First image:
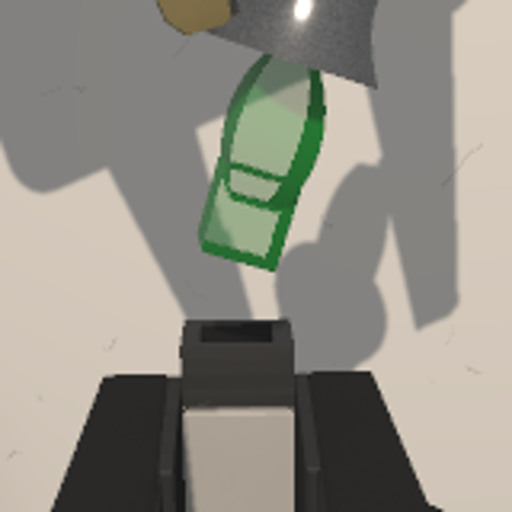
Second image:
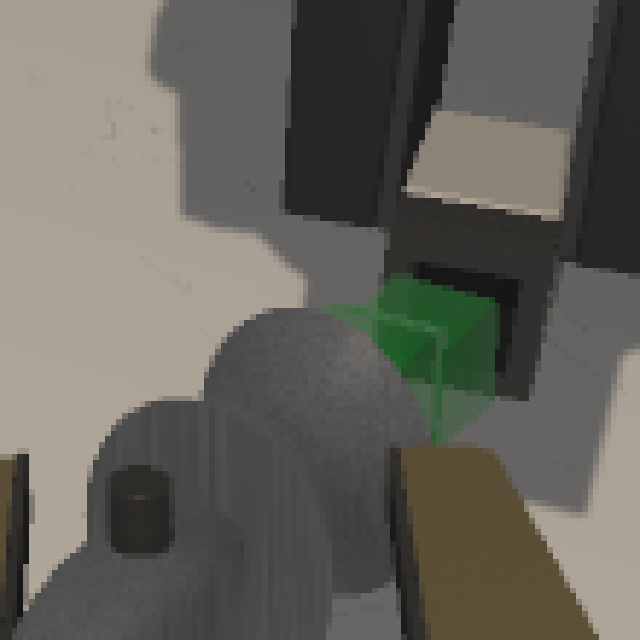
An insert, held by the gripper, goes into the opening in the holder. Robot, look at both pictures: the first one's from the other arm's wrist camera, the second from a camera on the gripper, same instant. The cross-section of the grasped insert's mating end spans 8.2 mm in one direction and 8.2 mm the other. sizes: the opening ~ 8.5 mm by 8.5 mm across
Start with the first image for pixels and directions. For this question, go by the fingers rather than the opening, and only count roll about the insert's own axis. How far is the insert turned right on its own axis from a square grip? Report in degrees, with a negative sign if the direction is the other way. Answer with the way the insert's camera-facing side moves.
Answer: -1
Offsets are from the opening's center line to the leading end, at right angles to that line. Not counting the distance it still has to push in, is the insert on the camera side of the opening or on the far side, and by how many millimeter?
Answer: On the camera side, 3.7 mm.
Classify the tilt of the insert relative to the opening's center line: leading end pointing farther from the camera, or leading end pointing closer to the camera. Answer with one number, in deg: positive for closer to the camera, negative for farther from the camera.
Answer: 0
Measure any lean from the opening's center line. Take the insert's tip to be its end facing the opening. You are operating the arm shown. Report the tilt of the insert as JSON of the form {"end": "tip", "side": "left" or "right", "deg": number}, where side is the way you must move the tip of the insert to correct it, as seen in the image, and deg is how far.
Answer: {"end": "tip", "side": "right", "deg": 18}
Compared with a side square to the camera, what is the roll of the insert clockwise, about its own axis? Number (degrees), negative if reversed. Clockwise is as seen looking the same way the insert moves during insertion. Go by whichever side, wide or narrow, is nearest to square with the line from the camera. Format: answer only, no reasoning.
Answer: -8
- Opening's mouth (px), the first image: (237, 332)
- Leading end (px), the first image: (234, 254)
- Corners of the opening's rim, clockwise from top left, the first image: (201, 324), (272, 323), (275, 341), (199, 342)
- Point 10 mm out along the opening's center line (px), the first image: (235, 244)
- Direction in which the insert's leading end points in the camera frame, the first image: [-0.29, 0.88, 0.37]
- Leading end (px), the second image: (447, 335)
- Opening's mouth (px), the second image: (459, 317)
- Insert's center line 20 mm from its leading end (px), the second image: (316, 453)
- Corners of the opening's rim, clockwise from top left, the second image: (411, 260), (520, 279), (506, 374), (399, 354)
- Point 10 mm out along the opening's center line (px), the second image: (439, 381)
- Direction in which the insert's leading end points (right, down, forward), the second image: [0.50, -0.41, 0.76]
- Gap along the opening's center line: 0.96 cm
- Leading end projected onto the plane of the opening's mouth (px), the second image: (466, 276)
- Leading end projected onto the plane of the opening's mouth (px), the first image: (236, 341)
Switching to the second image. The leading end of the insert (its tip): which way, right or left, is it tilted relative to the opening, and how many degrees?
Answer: Right, 17°
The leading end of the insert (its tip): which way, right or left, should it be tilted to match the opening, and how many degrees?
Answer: Left, 17°
